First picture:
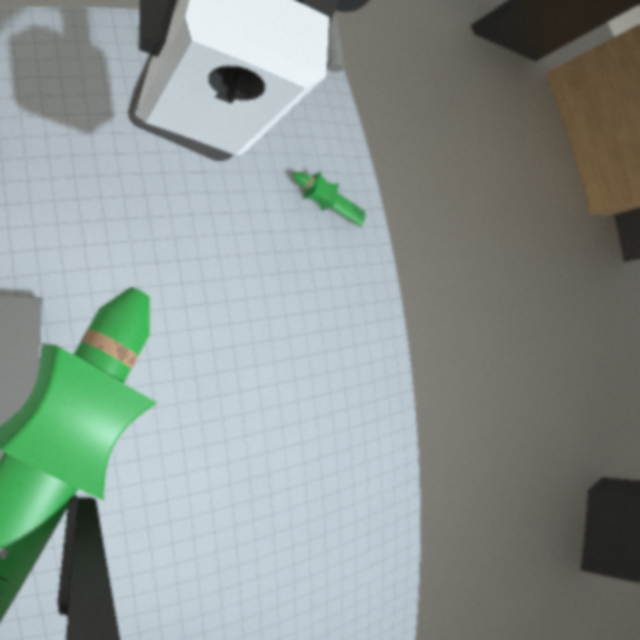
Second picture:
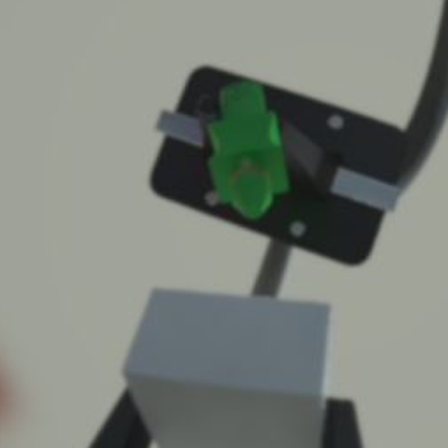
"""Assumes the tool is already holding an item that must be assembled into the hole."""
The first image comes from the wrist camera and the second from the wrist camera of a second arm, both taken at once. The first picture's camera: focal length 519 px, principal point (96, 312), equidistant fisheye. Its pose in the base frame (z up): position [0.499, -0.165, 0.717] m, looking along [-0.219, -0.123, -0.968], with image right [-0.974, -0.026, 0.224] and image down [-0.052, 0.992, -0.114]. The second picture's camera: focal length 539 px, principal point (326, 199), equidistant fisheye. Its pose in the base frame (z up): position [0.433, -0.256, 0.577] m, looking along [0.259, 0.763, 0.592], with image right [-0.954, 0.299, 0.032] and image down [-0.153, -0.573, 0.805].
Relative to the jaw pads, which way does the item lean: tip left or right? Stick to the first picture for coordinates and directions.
Right
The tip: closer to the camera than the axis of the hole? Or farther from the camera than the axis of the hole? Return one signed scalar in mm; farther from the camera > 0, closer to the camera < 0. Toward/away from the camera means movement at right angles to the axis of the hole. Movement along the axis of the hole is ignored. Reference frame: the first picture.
5
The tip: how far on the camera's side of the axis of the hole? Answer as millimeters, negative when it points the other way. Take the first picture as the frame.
-5
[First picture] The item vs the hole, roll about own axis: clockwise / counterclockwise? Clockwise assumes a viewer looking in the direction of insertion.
Clockwise
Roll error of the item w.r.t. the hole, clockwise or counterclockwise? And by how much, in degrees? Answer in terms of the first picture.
7° clockwise
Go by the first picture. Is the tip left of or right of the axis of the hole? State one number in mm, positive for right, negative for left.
-8
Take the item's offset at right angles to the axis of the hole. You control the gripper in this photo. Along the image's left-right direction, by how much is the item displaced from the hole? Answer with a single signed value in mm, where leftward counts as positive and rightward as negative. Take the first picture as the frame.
+8 mm
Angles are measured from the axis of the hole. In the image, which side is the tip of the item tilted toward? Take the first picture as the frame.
Right
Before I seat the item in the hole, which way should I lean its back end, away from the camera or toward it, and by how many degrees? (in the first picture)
Away from the camera, by 3 degrees.
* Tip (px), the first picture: (140, 292)
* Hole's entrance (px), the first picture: (236, 83)
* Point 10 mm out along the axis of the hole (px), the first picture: (227, 133)
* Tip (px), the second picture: (253, 212)
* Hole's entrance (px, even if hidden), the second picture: (255, 384)
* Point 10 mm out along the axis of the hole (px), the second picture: (264, 337)
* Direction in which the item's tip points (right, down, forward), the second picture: [0.17, 0.62, -0.77]
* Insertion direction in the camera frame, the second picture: [-0.07, 0.61, -0.79]
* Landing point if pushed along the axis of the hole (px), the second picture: (214, 358)
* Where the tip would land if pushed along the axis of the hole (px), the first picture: (189, 89)
